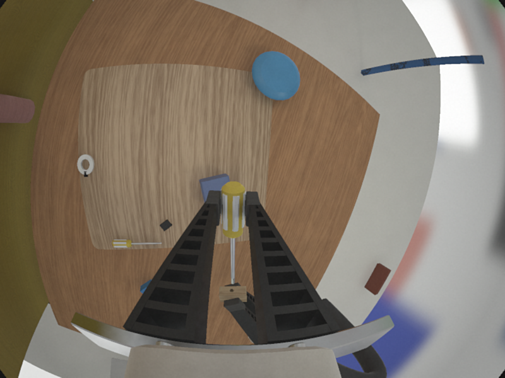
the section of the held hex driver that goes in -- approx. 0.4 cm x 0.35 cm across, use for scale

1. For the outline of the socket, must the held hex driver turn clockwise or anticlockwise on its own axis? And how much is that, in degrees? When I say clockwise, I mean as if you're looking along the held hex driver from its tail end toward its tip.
Can't tell exactly from this view: somewhere between 14 degrees clockwise and 65 degrees anticlockwise. I'd look again from closer, or from another side.

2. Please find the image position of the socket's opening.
(231, 290)

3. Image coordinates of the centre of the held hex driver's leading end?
(232, 282)

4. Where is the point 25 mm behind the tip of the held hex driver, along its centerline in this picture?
(232, 267)

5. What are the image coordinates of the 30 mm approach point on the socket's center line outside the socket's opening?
(229, 274)

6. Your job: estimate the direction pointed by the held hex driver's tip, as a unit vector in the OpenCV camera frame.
[-0.06, 0.89, 0.44]

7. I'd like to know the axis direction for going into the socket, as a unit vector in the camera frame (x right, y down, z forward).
[-0.01, 0.89, 0.45]

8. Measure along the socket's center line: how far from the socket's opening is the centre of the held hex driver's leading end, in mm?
16.2 mm

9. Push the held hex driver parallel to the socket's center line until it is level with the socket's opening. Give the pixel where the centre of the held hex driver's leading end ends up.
(233, 290)

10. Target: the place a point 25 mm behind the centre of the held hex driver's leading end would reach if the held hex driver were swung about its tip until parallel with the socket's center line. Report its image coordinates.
(231, 267)
